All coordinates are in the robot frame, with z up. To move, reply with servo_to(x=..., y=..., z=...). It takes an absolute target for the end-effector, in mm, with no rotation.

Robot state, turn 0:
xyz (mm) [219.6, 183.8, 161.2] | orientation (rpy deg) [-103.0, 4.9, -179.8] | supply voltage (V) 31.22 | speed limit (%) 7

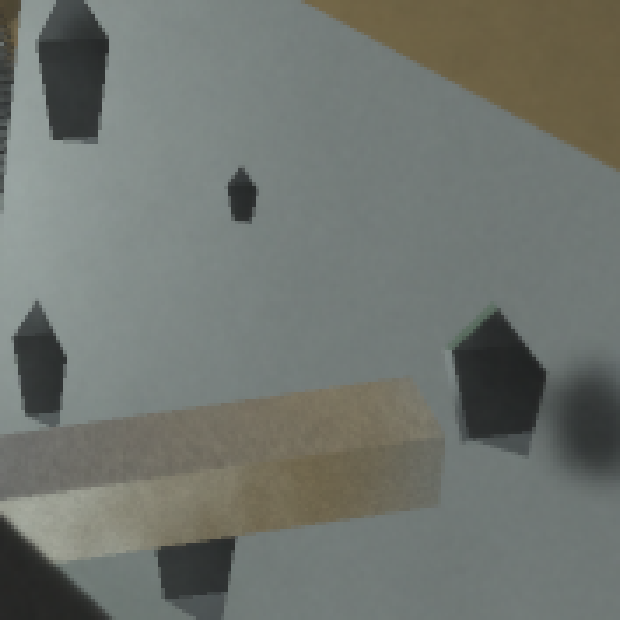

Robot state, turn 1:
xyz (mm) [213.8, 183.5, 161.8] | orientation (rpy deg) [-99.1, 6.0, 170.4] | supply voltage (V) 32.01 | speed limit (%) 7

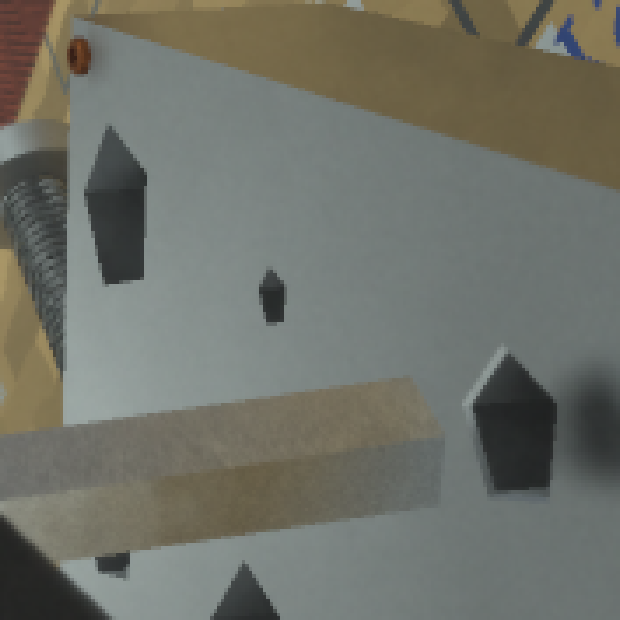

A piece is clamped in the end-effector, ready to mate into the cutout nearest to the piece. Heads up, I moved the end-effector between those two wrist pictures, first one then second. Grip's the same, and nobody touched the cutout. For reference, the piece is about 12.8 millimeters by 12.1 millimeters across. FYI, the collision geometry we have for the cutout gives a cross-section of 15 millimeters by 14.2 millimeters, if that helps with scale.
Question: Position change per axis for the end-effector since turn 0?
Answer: [-5.8, -0.3, 0.6]
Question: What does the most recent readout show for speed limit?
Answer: 7%
